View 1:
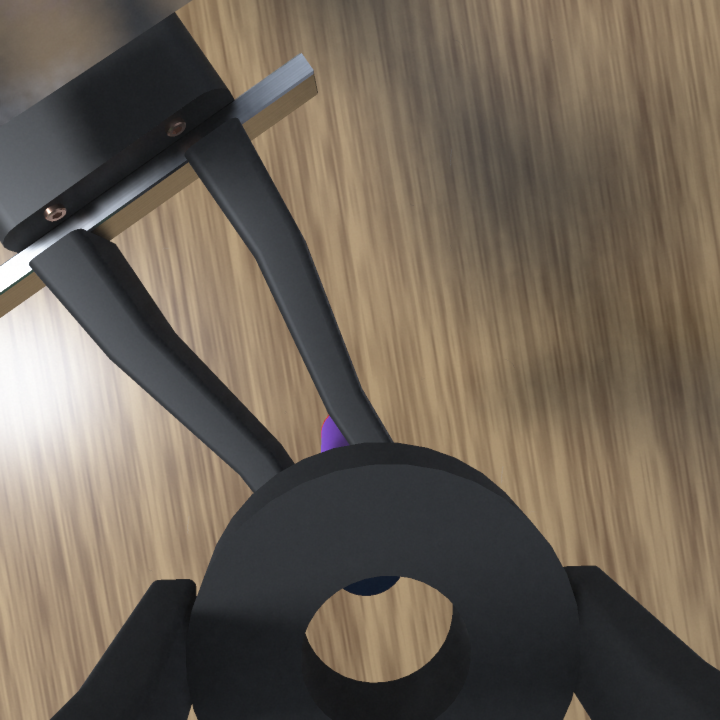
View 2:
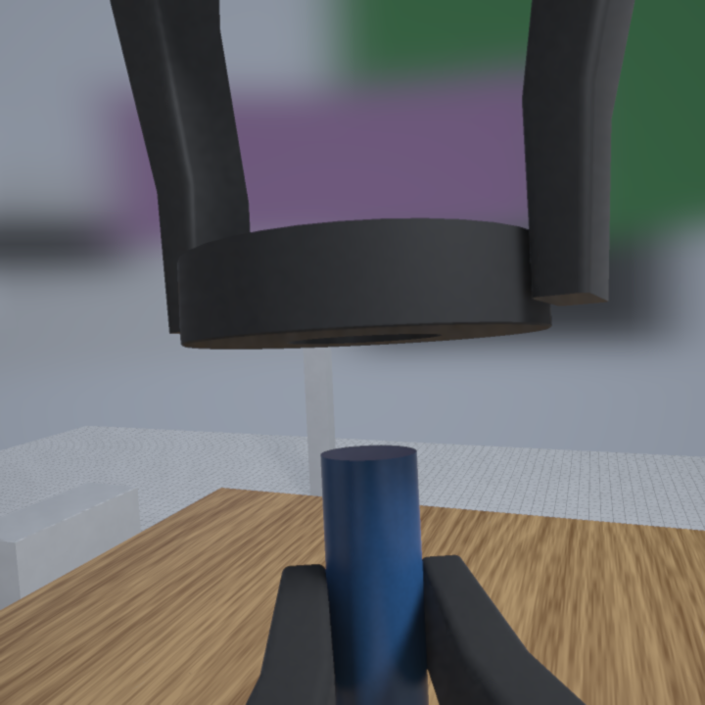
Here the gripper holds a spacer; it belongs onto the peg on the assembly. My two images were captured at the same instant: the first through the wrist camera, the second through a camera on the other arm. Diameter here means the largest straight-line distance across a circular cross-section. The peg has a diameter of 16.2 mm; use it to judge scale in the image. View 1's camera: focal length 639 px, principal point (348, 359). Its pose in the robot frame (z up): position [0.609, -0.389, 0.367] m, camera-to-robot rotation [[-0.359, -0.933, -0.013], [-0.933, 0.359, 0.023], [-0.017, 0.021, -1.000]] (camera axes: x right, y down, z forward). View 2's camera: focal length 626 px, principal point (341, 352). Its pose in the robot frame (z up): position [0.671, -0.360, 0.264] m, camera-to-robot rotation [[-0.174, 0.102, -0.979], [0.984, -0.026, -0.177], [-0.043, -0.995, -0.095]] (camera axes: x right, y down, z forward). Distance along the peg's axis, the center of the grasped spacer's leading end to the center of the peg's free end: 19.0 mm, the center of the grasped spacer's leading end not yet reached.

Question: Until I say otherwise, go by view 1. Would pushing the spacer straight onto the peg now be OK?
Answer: Yes. It's lined up and straight, so slide it straight on.
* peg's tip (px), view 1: (366, 558)
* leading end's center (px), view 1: (377, 612)
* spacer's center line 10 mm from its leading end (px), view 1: (384, 644)
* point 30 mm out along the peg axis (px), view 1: (379, 637)
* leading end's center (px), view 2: (364, 339)
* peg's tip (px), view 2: (368, 452)
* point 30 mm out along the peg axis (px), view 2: (360, 273)
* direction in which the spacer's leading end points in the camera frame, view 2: [0.05, 1.00, -0.03]
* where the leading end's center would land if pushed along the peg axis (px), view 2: (369, 450)
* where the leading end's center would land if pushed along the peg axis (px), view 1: (370, 565)
